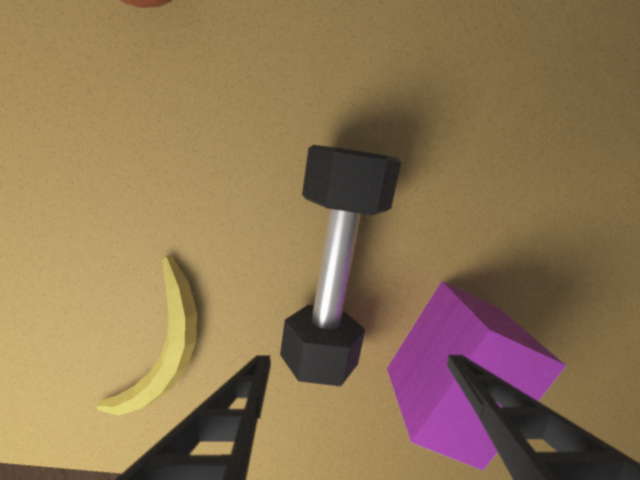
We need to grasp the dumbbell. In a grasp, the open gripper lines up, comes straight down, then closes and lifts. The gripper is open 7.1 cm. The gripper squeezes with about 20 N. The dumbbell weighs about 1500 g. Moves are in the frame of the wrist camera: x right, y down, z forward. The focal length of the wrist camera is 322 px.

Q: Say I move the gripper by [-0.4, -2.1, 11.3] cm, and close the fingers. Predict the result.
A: The fingers miss it, and close on air.

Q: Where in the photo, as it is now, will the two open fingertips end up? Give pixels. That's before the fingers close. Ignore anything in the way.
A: [288, 275] and [382, 275]

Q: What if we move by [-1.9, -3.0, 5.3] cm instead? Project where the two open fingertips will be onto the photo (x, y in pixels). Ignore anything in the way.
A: [250, 272] and [376, 272]

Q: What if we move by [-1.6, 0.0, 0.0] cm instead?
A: [230, 360] and [406, 360]

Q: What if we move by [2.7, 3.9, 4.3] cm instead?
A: [334, 402] and [465, 401]

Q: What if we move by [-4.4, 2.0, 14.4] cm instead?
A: [244, 320] and [328, 320]
